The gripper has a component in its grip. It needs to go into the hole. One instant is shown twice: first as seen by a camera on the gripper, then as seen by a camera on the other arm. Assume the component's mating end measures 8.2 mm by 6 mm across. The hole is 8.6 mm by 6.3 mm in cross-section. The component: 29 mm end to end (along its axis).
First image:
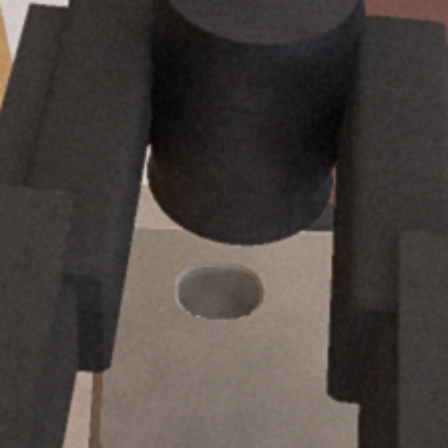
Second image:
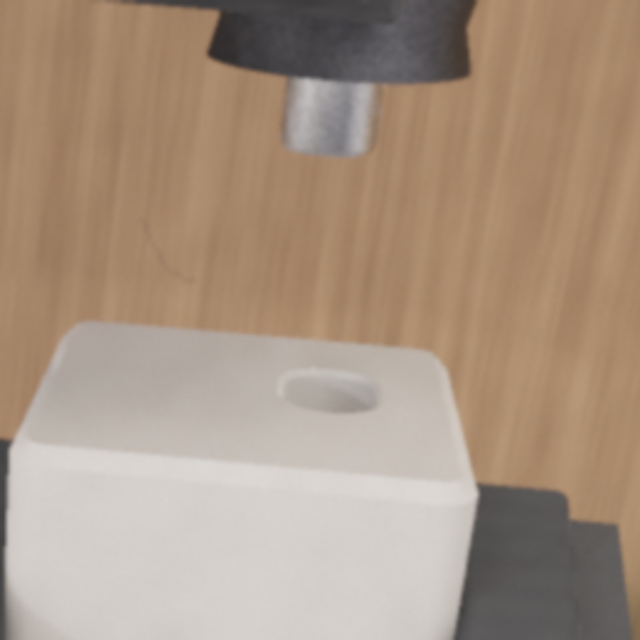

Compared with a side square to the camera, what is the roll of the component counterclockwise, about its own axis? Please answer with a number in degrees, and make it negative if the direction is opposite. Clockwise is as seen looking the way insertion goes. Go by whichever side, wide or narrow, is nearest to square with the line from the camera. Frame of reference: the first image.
0
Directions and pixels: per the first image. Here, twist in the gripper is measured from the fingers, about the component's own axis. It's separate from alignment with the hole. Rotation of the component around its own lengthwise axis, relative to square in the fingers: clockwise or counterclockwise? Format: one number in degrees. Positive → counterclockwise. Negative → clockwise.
0
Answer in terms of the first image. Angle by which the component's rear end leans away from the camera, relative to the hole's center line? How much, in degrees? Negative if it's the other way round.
0
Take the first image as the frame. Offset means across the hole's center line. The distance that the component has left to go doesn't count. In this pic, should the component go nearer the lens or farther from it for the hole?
Farther
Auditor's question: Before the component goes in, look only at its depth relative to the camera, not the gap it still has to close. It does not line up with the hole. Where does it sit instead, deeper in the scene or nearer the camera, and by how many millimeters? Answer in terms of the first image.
Nearer the camera, 2 mm
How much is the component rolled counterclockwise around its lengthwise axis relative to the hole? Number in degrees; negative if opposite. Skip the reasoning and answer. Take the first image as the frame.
-6
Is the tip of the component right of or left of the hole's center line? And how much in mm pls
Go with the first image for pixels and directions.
Right, 1 mm
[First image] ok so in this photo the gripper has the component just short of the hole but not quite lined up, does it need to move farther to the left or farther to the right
farther to the left
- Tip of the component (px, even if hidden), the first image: (236, 207)
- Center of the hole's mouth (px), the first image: (218, 290)
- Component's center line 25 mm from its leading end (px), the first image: (257, 10)
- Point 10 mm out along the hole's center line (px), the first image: (224, 231)
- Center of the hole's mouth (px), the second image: (329, 390)
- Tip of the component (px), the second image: (328, 145)
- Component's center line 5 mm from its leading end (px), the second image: (337, 62)
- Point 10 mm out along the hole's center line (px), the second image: (348, 243)
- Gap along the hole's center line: 16 mm
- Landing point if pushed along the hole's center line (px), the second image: (300, 390)
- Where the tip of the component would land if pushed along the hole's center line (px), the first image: (225, 307)
